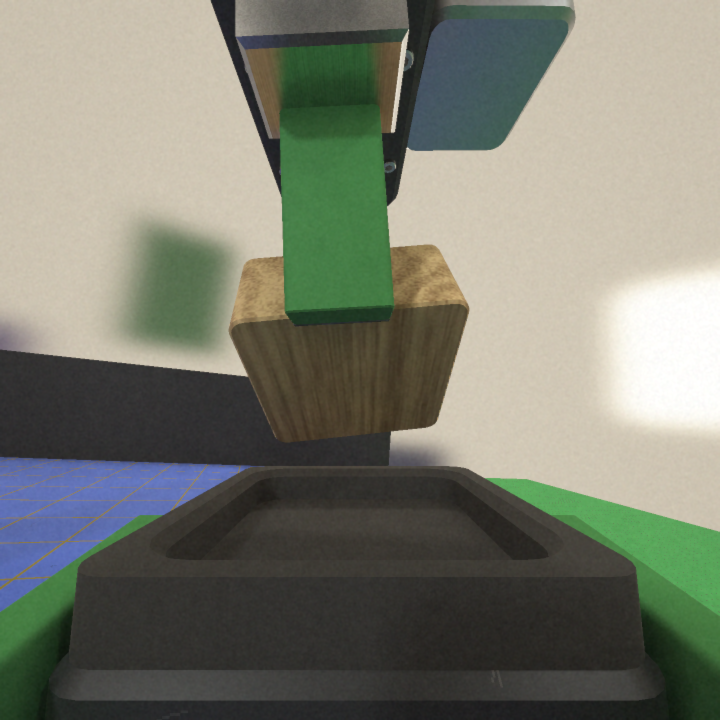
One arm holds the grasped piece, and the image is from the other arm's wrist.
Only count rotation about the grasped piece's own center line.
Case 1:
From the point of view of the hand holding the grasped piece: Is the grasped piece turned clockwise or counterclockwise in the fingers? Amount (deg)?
Counterclockwise, 2°
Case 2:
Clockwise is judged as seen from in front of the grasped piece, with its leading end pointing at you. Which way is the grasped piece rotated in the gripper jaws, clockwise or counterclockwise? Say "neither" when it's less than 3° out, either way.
neither
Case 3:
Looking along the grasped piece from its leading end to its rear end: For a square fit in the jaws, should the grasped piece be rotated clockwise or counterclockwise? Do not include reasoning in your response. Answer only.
Counterclockwise
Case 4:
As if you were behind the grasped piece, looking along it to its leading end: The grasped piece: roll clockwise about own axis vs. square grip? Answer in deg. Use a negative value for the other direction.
-2
